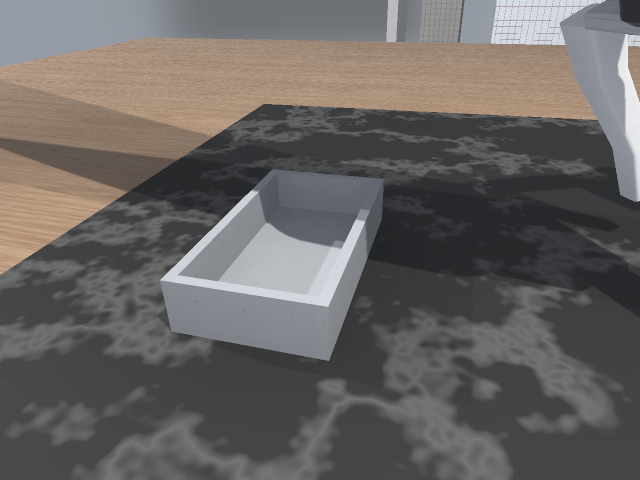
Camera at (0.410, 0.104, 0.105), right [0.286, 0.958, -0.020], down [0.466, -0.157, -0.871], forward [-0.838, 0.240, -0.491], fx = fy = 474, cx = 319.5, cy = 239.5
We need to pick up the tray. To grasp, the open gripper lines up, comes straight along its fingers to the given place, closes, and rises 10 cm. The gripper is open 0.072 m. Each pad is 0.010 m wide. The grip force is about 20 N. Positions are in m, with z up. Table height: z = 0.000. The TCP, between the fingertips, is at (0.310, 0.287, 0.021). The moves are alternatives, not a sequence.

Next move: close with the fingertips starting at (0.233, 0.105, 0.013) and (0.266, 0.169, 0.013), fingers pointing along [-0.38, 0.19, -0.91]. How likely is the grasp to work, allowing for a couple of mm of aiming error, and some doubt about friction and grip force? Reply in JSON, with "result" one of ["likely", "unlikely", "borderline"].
{"result": "likely"}

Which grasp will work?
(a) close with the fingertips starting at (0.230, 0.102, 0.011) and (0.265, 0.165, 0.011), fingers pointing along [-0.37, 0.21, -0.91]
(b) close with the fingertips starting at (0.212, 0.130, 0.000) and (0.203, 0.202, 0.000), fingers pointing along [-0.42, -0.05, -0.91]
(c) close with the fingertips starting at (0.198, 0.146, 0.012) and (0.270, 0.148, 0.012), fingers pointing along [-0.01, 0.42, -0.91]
(a)
